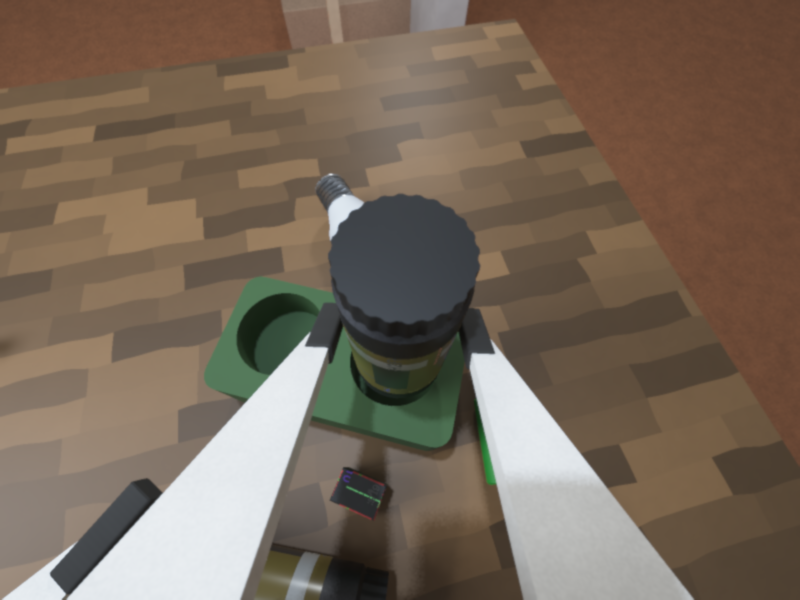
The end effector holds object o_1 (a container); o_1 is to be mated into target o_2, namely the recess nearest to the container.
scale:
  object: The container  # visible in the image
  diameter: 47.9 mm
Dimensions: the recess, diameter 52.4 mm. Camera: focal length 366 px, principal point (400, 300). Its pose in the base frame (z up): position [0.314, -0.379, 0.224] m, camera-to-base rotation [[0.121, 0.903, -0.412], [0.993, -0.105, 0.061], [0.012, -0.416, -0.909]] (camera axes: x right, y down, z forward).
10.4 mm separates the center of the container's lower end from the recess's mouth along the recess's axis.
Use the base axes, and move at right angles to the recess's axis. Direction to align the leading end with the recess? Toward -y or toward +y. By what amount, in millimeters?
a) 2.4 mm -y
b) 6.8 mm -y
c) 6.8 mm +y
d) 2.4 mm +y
a
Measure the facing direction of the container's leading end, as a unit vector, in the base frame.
[0.01, -0.01, -1.00]
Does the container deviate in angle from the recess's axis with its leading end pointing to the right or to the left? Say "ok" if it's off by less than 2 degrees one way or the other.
ok
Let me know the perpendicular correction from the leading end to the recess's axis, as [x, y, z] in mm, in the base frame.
[-0.4, -2.4, 0.0]
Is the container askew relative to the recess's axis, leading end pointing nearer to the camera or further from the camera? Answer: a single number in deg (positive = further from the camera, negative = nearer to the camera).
-1
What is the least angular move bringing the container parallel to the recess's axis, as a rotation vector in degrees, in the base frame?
[0, 1, 0]
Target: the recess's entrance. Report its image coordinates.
(394, 360)
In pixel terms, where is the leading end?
(399, 355)
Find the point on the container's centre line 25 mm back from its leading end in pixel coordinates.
(399, 340)
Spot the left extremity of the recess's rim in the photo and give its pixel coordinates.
(349, 359)
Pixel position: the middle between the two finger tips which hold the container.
(401, 313)
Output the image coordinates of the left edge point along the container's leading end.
(359, 354)
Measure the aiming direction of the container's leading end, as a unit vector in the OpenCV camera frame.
[-0.02, 0.43, 0.90]
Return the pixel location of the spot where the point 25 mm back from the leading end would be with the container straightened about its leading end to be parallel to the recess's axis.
(399, 341)
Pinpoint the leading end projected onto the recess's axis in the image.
(394, 355)
